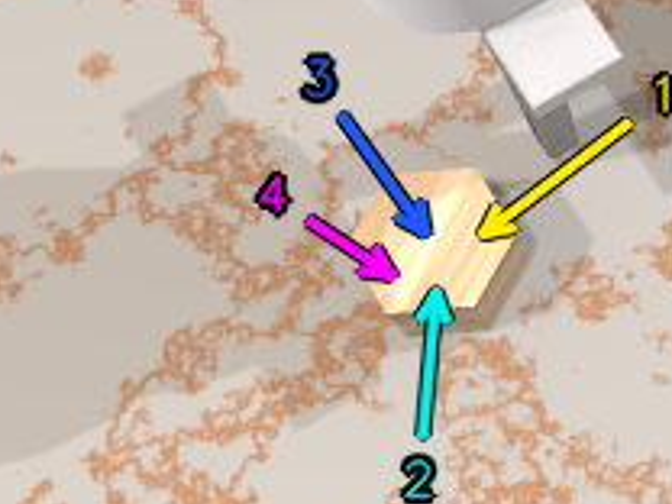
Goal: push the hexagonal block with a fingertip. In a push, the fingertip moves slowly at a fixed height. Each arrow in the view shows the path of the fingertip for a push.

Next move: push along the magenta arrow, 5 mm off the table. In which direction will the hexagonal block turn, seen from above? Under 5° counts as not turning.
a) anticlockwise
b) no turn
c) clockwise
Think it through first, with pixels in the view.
The push goes from (310, 221) to (390, 274).
In the view, it goes mostly right.
The center of mass is at (440, 252). Projected to the push's height, it's at (445, 259).
The push's line passes below the center of mass.
Pushing right, below the center of mass, turns it counterclockwise.
Answer: a
